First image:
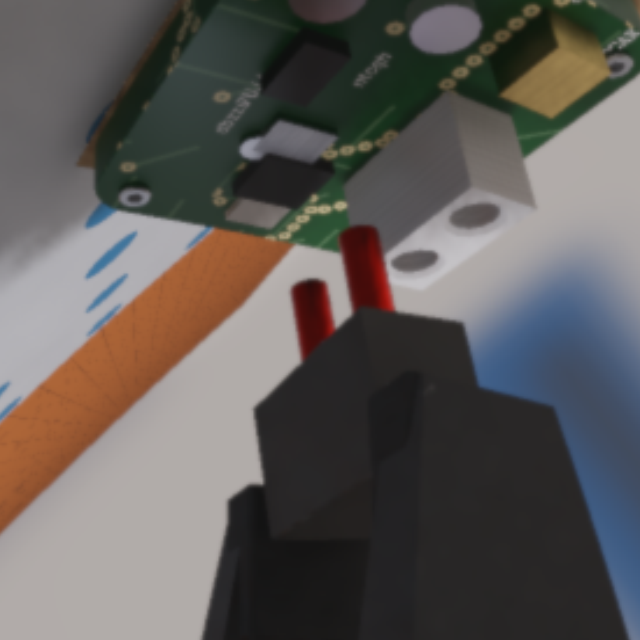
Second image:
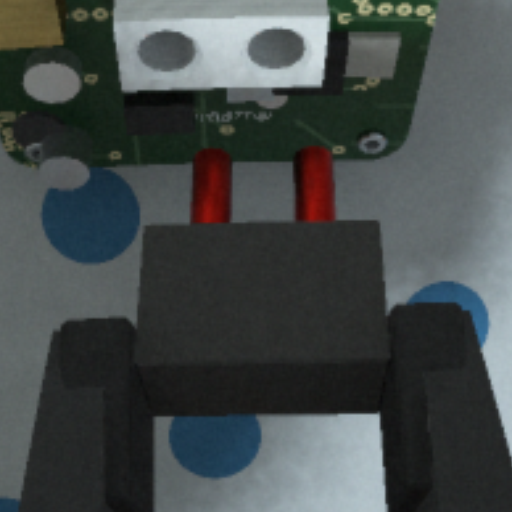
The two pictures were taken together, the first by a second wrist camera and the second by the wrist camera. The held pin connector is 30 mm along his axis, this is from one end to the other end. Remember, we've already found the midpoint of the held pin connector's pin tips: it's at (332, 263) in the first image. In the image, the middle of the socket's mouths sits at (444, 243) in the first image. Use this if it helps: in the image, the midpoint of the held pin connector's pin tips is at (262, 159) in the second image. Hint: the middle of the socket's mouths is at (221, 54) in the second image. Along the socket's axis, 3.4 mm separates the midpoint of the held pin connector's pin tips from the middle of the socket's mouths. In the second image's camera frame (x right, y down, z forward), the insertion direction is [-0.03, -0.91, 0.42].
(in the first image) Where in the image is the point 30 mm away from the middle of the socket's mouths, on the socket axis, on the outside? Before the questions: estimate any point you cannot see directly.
(489, 470)
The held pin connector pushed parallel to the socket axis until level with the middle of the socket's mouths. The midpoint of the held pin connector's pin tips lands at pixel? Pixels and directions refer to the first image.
(329, 238)
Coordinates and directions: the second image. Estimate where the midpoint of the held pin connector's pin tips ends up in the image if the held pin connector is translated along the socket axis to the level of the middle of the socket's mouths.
(261, 137)
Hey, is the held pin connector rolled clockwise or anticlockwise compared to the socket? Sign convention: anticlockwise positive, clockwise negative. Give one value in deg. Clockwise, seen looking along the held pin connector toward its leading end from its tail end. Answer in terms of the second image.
3
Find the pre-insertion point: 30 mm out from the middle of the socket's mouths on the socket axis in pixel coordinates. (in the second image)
(229, 286)
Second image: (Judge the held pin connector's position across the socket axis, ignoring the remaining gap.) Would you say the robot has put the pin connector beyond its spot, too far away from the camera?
Yes
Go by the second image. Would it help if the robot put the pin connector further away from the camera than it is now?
No
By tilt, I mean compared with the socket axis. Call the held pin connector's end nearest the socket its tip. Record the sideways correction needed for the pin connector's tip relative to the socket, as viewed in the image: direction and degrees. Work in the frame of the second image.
Left, 3°
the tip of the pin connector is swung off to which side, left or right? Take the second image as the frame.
right
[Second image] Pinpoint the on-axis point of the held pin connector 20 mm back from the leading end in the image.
(263, 303)
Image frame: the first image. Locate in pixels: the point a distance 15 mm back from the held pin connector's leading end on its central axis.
(353, 375)
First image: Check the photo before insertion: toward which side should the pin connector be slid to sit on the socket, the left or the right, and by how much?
The right, 13.8 mm
